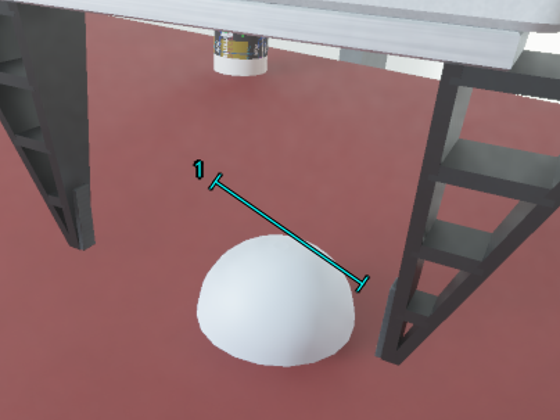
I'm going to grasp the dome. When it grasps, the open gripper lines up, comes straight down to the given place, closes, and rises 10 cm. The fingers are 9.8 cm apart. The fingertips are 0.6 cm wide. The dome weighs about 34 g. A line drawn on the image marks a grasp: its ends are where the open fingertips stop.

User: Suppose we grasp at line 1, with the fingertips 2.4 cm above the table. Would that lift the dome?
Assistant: No.
